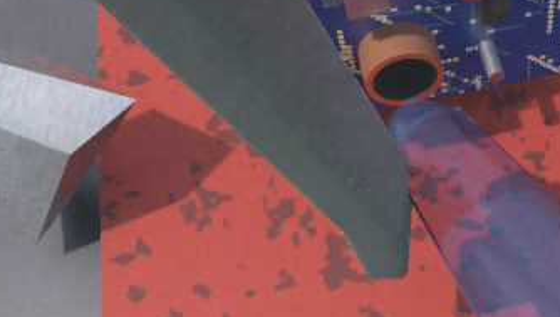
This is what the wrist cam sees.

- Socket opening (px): (405, 80)
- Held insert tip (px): (408, 114)
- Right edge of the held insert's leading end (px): (426, 103)
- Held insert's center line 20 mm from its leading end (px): (470, 194)
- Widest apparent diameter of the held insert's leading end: 43 px
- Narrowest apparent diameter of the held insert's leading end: 23 px
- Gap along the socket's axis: 11.2 mm
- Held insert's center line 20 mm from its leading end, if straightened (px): (432, 209)
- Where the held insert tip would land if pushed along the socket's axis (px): (395, 66)
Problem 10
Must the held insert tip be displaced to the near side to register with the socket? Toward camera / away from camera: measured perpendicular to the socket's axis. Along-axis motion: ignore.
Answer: No
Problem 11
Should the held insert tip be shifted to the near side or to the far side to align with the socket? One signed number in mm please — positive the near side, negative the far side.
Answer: -4.8
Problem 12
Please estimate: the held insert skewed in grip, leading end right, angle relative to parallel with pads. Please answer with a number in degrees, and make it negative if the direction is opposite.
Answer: -36
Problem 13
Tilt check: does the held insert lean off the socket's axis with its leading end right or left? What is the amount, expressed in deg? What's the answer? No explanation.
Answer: 20° left
